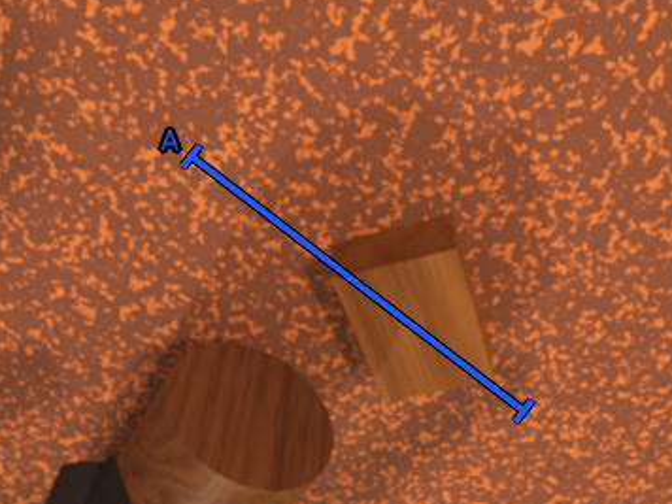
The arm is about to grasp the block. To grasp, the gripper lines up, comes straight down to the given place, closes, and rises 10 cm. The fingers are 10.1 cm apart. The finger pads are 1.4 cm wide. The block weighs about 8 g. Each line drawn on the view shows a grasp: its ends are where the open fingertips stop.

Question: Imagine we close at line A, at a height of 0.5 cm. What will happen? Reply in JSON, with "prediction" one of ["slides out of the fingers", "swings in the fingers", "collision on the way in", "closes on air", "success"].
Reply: {"prediction": "success"}
